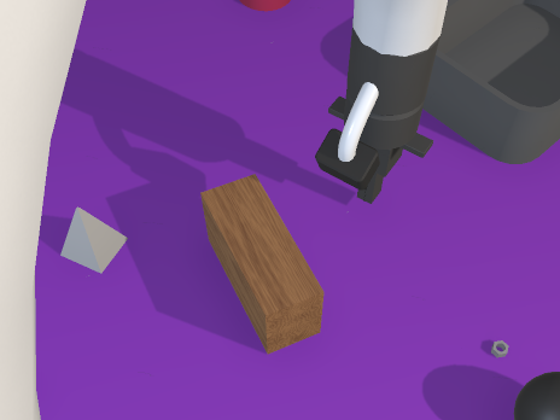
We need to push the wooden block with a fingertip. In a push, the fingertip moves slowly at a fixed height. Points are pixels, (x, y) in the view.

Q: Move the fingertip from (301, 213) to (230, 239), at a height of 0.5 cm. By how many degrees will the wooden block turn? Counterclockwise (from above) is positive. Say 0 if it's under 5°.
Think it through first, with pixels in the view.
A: In the view, it goes mostly left.
The center of mass is at (261, 263). Projected to the push's height, it's at (262, 281).
The push's line passes above the center of mass.
Pushing left, above the center of mass, turns it counterclockwise.
Answer: 32
